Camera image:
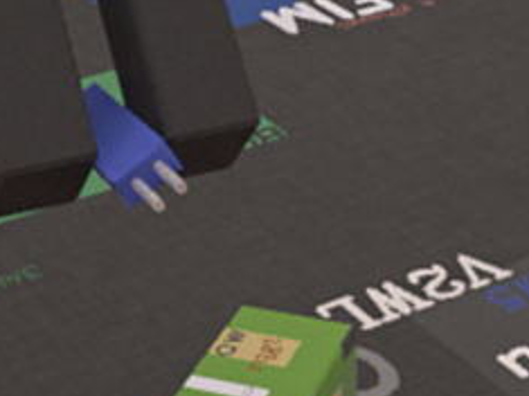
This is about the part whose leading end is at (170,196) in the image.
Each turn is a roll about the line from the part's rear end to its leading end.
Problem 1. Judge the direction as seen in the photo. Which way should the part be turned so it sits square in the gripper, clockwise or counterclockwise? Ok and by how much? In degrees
Clockwise, 28°
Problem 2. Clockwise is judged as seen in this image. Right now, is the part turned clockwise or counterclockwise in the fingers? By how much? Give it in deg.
Counterclockwise, 28°
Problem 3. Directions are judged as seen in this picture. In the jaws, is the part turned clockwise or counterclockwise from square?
Counterclockwise
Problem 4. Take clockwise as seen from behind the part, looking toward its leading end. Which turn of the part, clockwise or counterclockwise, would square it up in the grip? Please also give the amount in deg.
Counterclockwise, 28°
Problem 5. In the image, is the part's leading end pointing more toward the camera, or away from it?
Toward
